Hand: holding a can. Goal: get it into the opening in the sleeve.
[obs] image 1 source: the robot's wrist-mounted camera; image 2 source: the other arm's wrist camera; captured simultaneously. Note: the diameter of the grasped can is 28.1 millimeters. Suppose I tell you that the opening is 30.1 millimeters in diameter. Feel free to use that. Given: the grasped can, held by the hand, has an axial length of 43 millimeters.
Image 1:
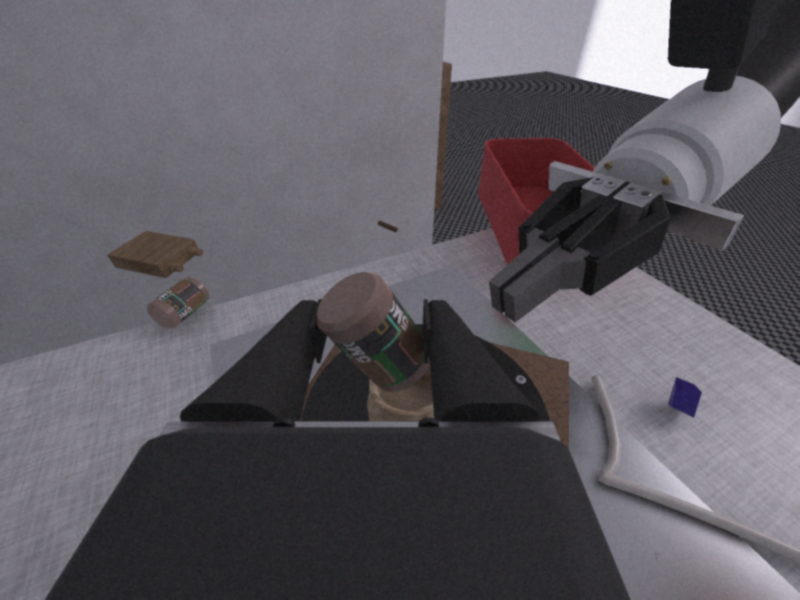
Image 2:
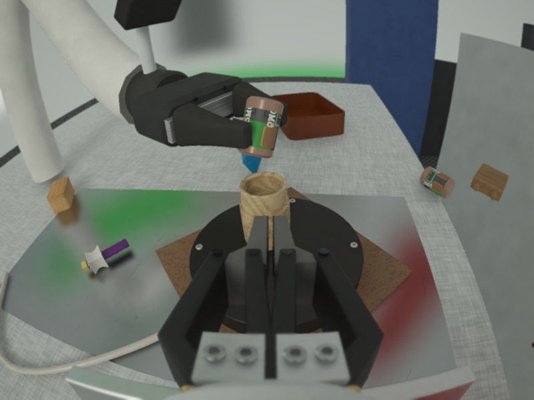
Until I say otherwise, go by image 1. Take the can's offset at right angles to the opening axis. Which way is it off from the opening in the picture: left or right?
Left
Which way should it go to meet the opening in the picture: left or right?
Right
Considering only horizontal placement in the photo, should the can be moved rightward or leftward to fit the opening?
It should be moved rightward.
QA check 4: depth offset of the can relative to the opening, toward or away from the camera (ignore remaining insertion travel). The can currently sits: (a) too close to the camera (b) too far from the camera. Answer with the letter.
a
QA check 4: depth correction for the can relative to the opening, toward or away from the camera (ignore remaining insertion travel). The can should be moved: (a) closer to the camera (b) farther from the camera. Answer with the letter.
b
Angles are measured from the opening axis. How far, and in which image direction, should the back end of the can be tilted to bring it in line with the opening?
28° to the right
